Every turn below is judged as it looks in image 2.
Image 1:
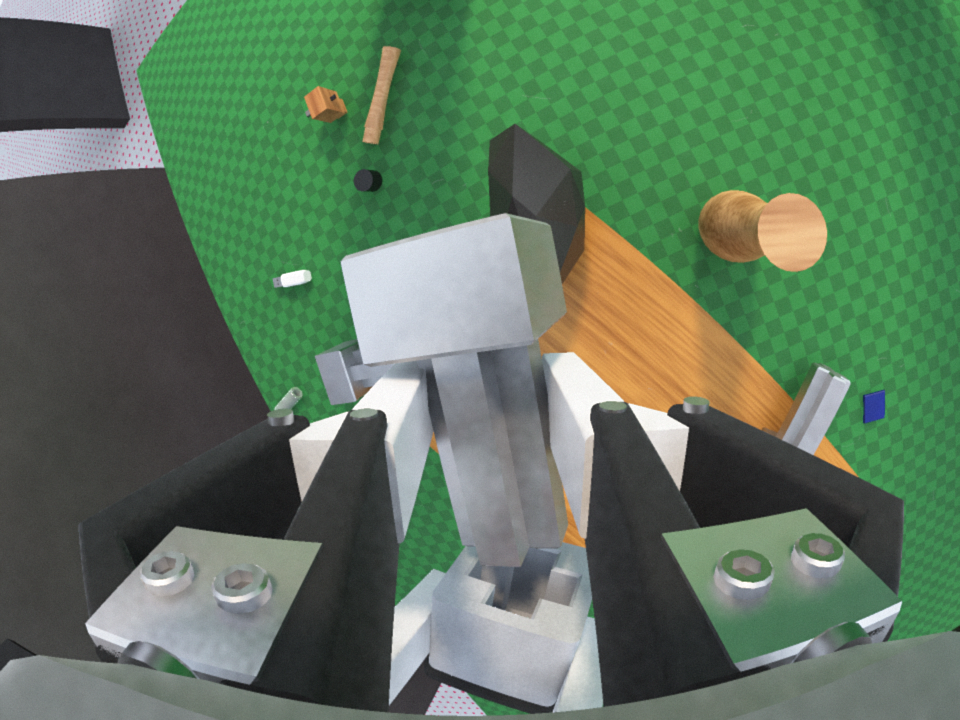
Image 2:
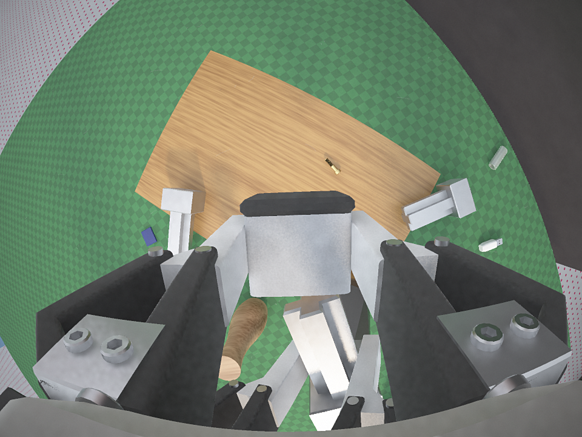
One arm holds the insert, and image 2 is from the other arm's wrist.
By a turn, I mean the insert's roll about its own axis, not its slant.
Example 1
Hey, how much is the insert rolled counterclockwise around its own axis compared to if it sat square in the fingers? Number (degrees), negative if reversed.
+20
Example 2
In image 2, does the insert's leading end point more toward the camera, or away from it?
toward
